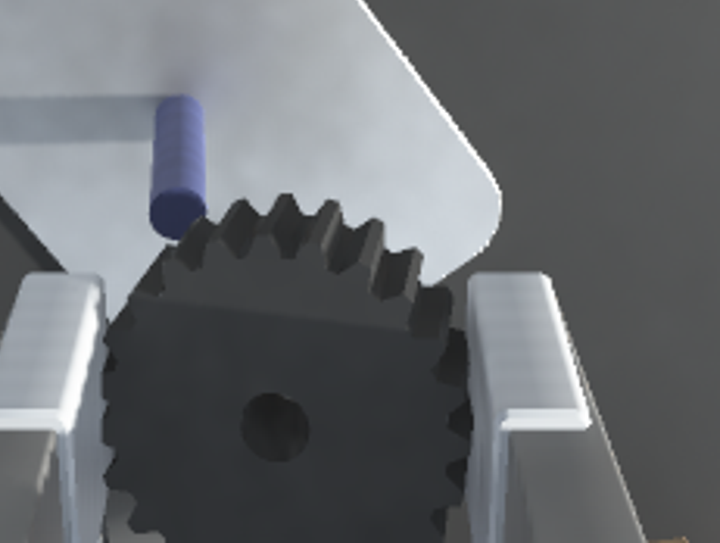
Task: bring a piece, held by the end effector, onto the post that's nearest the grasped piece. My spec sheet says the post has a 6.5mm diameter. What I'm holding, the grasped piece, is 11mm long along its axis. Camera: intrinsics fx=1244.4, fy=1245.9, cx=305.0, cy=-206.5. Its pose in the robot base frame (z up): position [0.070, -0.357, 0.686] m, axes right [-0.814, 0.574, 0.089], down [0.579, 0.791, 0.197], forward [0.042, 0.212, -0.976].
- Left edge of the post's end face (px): (148, 216)
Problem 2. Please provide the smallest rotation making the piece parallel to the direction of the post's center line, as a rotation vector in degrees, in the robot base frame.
[-16, -8, 0]
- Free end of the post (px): (177, 213)
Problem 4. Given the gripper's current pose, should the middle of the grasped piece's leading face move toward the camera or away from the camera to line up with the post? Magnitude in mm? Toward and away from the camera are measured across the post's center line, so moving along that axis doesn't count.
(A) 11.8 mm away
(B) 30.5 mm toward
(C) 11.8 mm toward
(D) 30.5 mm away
C
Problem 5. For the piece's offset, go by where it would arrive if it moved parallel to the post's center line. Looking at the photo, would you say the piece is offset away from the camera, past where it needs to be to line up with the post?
Yes
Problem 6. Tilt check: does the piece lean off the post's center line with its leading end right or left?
Right
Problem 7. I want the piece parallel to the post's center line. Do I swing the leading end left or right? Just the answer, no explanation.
Left
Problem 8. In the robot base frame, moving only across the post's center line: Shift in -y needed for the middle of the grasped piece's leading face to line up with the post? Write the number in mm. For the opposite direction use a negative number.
+16.3
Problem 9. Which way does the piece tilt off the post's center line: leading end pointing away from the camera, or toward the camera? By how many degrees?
Away, 10 degrees
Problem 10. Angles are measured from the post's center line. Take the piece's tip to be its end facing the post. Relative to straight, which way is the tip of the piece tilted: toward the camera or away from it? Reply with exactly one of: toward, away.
away
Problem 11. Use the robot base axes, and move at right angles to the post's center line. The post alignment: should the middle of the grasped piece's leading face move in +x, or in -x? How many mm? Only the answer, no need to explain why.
+x, 3.6 mm
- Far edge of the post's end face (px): (179, 240)
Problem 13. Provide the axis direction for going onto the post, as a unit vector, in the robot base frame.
[0.00, 0.00, -1.00]
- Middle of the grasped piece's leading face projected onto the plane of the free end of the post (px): (288, 298)
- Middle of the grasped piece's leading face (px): (297, 369)
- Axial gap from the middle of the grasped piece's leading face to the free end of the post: 12.5 mm
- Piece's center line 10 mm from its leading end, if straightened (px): (305, 436)
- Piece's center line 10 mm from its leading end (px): (277, 420)
